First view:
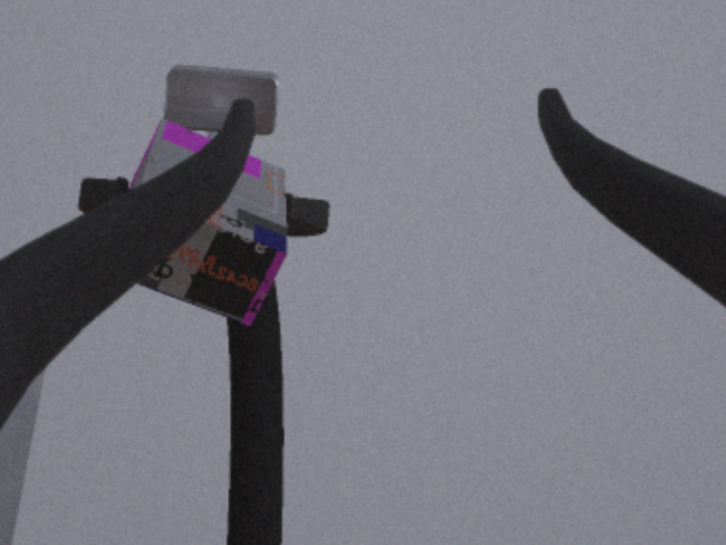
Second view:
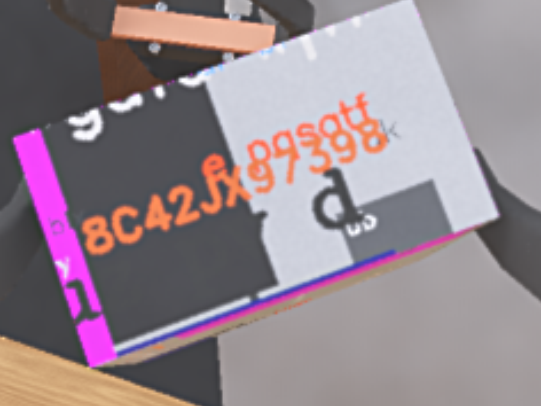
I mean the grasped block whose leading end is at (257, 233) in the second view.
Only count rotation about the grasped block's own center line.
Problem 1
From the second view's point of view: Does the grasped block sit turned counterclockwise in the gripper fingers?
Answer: yes
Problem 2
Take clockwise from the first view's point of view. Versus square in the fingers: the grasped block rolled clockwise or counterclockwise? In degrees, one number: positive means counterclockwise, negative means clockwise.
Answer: -18
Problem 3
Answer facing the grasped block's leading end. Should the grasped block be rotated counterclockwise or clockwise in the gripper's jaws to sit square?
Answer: counterclockwise
